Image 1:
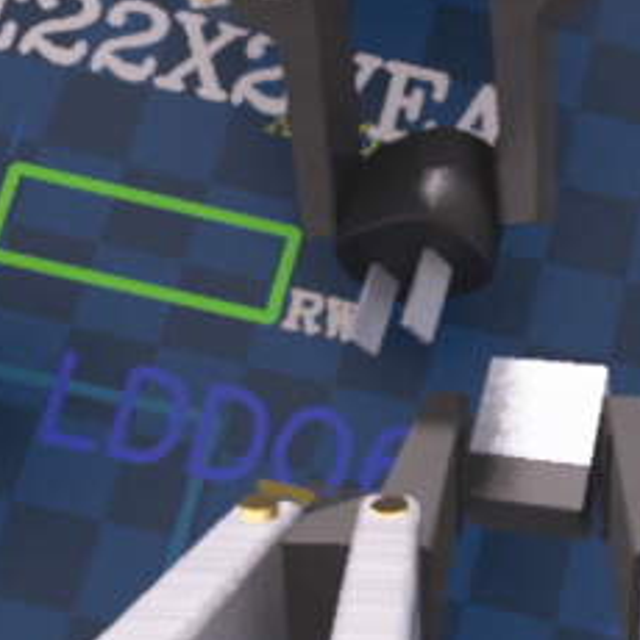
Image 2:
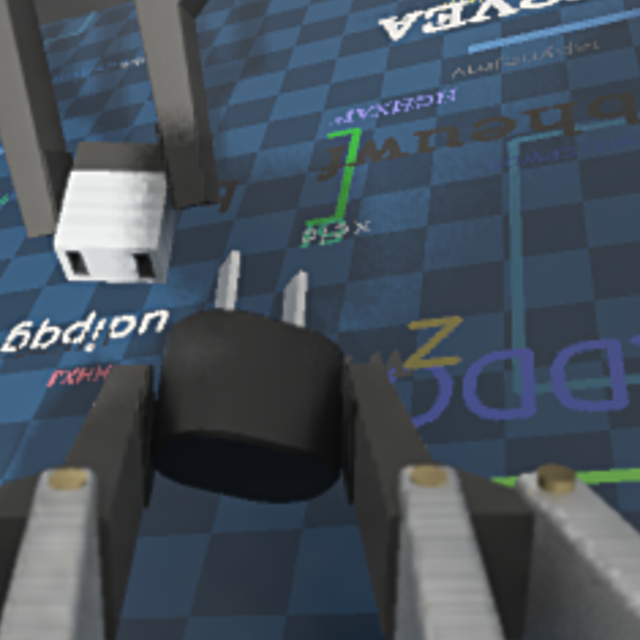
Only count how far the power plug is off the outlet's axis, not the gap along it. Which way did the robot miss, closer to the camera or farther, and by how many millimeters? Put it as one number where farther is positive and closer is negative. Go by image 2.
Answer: -10.0 mm

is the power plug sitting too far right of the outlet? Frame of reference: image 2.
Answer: yes

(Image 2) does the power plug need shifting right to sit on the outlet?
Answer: no

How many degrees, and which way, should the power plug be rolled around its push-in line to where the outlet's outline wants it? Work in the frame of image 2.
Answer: 26.3° counterclockwise.

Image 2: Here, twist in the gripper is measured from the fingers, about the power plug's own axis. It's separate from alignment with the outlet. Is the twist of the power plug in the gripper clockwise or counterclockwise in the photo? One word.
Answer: clockwise

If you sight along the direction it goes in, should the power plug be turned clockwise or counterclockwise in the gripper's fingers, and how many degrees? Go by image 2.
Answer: Counterclockwise, 22.0 degrees
